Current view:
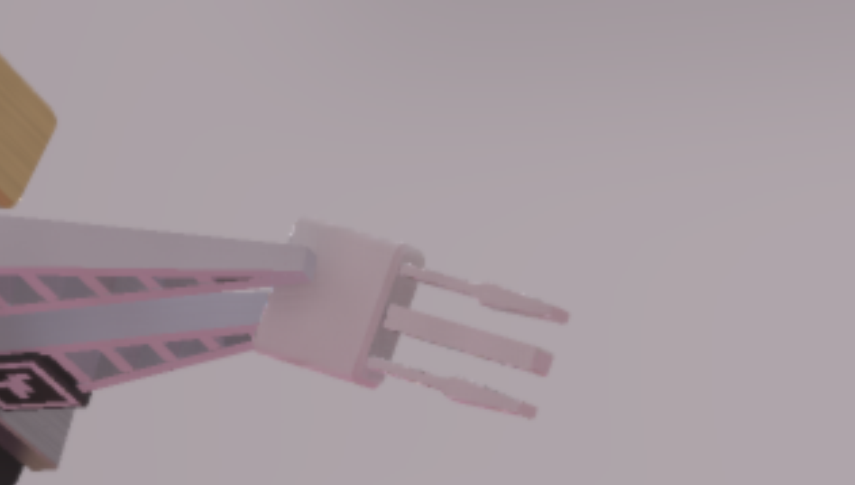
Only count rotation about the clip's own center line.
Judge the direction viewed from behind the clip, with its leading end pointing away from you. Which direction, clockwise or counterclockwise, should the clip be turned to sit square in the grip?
counterclockwise
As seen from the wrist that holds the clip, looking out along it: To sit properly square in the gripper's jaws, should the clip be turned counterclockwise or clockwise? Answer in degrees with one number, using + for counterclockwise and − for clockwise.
+18
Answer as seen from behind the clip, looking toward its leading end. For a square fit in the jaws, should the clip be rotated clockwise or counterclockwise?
counterclockwise
